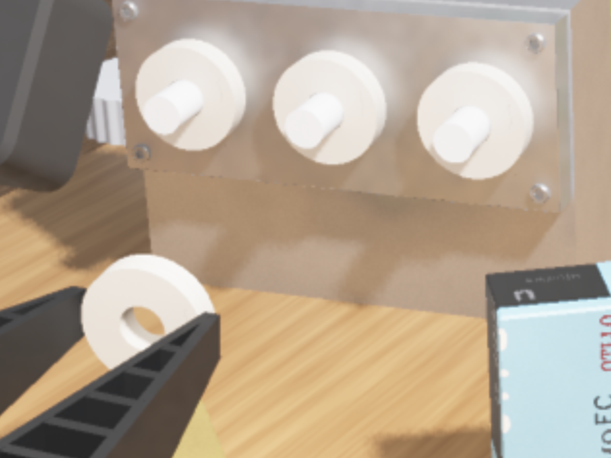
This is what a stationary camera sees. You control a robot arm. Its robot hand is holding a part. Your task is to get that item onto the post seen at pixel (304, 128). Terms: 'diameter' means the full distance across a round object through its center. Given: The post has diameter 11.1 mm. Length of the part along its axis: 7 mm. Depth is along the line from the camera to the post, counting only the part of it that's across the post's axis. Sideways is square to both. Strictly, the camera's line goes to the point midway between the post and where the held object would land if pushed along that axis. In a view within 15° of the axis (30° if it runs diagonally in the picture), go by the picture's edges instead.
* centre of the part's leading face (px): (156, 313)
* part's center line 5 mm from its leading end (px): (146, 323)
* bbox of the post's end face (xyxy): [285, 109, 322, 147]
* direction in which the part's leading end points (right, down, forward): [0.26, -0.35, 0.90]
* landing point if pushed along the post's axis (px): (305, 181)

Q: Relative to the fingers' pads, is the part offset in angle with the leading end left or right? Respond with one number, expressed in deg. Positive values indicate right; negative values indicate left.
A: -3

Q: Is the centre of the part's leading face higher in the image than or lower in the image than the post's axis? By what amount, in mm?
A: 11 mm lower

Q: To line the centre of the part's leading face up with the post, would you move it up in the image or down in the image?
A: up

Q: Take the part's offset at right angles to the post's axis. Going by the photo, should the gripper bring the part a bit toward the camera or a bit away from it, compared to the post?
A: A bit toward the camera, 11 mm.

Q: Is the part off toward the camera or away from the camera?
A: away from the camera

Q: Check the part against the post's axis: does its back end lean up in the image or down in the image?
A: down
